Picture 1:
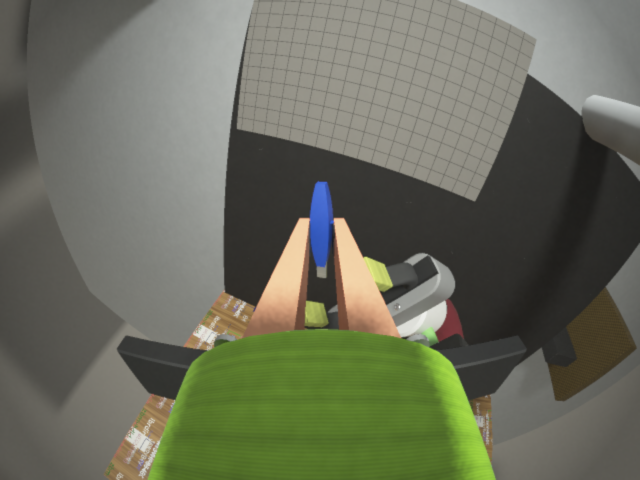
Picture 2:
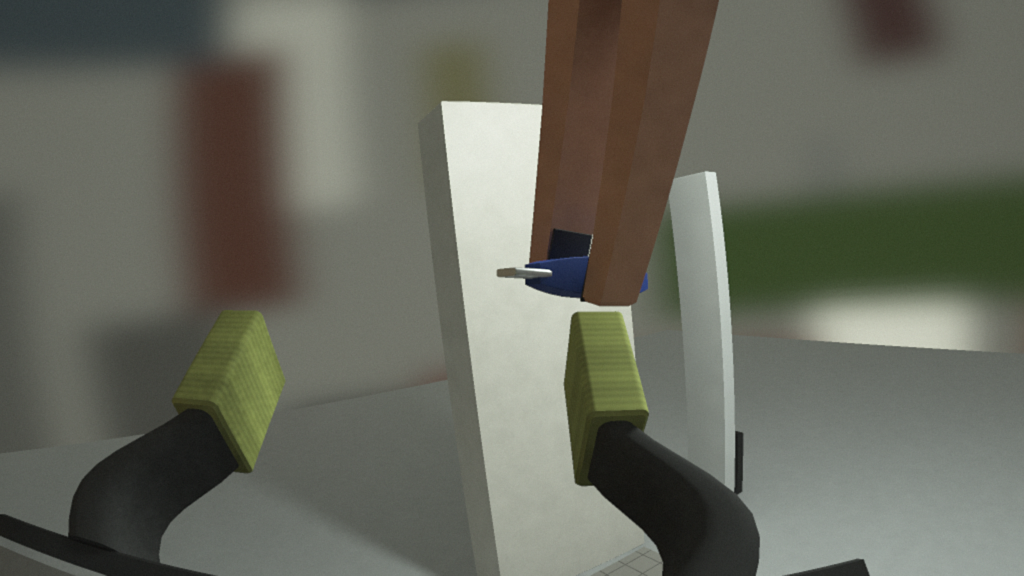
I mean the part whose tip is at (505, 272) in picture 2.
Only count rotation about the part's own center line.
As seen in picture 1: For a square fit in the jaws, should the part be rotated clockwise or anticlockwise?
Anticlockwise

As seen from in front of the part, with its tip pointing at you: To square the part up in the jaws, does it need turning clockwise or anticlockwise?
Clockwise
